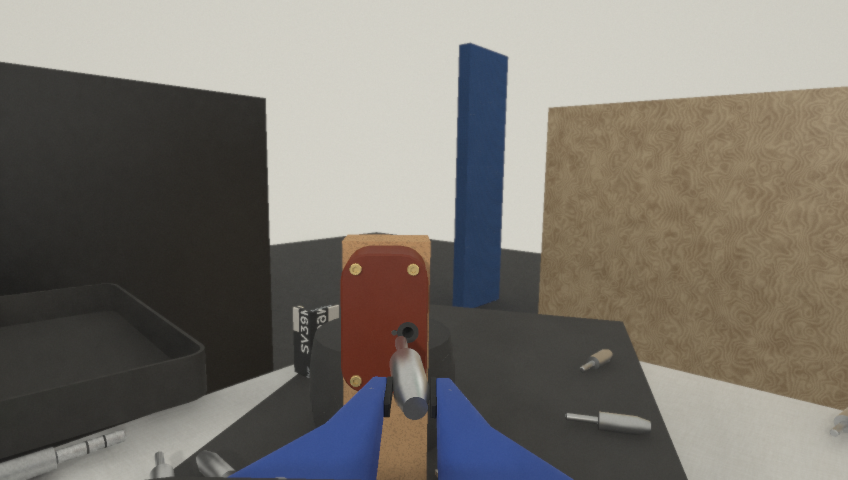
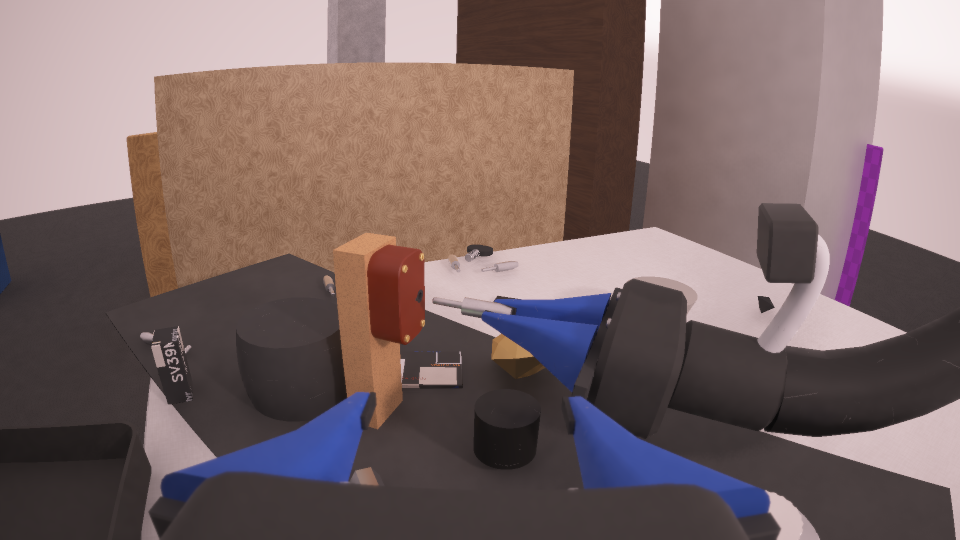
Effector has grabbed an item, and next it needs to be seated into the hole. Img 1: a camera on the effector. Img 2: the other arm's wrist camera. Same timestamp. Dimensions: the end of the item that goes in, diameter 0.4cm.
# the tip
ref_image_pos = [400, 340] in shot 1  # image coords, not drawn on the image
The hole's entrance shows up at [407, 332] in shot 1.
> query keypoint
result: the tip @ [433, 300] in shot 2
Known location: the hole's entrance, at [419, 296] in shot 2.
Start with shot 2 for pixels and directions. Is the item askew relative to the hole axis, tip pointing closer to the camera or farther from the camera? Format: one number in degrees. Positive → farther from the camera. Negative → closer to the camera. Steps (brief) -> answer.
If it were straight, the item would be seen about 68° from end-on
It's seen about 73° from end-on
Its tail end leans 73 - 68 = 5° farther from the camera, so its tip points closer to the camera
=> -5

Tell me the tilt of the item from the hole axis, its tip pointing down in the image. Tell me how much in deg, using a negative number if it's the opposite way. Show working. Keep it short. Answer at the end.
Tip at [433, 300]
30 mm back along its center line: [484, 309]
If it were straight, that would be at [483, 309]
The difference has a component of 0.1 px down in the image
At about 1.82 px/mm, that's 0.1 / 1.82 = 0.1 mm
Its tail end leans asin(0.1 / 30) = 0° that way
=> 0

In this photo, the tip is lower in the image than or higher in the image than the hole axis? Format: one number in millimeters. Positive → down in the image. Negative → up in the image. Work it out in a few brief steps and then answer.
Tip at [433, 300], hole at [419, 296]
Gap along the axis ≈ 9.6 mm
Pushed straight in, it lands at [417, 297]
Its miss has a component of 1.6 px down in the image
Scale that way ≈ 1.74 px/mm
Offset = 1.6 / 1.74 = 0.9 mm
=> +0.9

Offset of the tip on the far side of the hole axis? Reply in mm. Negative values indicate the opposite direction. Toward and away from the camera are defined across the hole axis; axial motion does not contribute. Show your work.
Shot 2: tip at [433, 300], hole at [419, 296]
Shot 1: tip at [400, 340], hole at [407, 332]
Let g be the gap along the axis, d the offset away from shot 2's camera, and s the offset downward in shot 2
s ≈ 0.9 mm
In shot 2 it looks 7.7 mm out along the axis: 0.91 g + 0.41 d = 7.7
In shot 1 it looks -2.6 mm across the axis (right is positive): 0.87 d - 0.49 s = -2.6
Solving: g = 9.6 mm, d = -2.5 mm
=> -2.5
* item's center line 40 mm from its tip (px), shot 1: [413, 398]
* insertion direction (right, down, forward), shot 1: [-0.04, -0.14, 0.99]
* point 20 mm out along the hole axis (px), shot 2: [452, 302]
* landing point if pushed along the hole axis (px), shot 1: [400, 331]

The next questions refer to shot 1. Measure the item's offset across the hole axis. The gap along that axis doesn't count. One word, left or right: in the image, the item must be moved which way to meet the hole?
right

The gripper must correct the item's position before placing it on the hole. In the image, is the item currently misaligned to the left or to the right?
To the left

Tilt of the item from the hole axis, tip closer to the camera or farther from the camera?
closer
